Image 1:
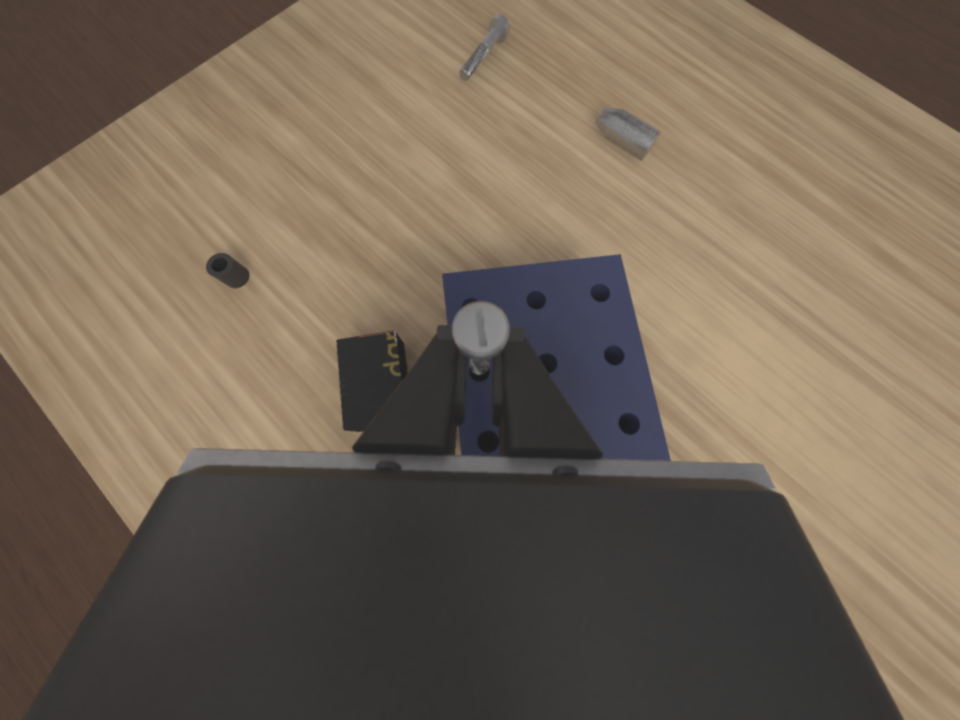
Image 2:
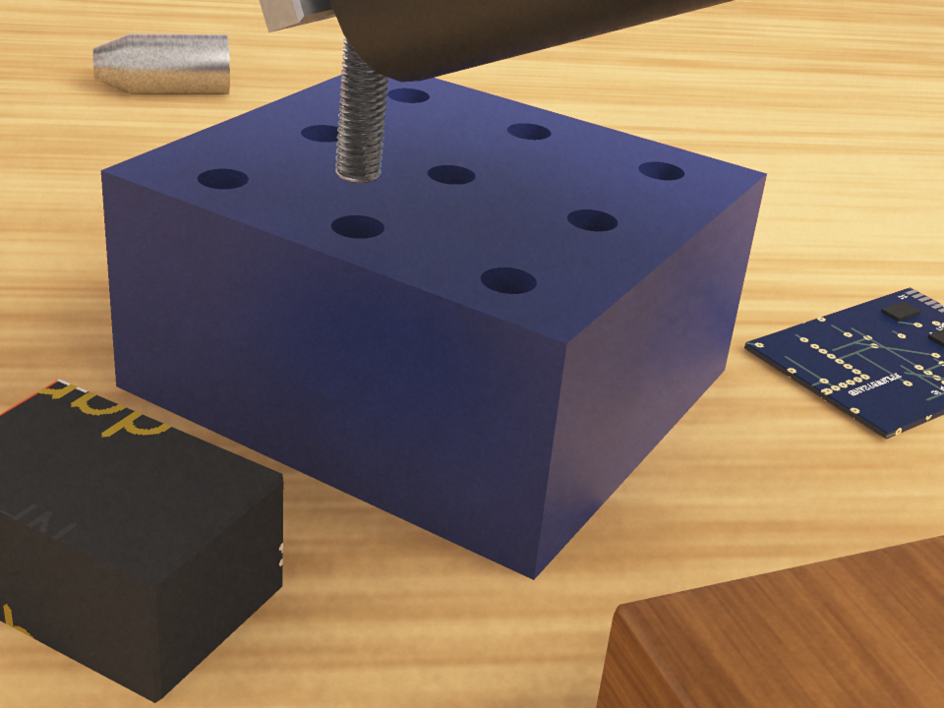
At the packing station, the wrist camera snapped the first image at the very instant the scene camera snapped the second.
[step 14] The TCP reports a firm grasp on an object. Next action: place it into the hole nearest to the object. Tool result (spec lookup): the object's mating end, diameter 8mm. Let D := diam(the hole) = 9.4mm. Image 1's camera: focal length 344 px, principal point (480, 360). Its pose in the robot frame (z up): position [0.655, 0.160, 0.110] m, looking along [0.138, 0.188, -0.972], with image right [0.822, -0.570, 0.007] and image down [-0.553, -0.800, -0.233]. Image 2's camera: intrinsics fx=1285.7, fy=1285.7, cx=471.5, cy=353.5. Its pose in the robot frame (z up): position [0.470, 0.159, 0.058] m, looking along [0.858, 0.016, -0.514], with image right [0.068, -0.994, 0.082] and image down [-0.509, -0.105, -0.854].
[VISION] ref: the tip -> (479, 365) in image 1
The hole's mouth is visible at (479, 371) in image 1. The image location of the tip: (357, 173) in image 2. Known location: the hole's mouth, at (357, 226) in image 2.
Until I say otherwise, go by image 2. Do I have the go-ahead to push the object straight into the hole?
Yes. It's lined up and straight, so push it straight in.
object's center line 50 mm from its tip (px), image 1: (480, 332)
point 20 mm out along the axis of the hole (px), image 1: (479, 361)
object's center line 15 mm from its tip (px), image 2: (363, 91)
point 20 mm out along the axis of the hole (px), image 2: (362, 118)
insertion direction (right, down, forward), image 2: [-0.08, 0.85, 0.51]
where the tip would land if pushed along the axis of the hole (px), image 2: (355, 225)
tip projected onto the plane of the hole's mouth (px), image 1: (479, 370)
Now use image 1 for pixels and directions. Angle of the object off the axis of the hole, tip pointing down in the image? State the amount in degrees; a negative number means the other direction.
-2
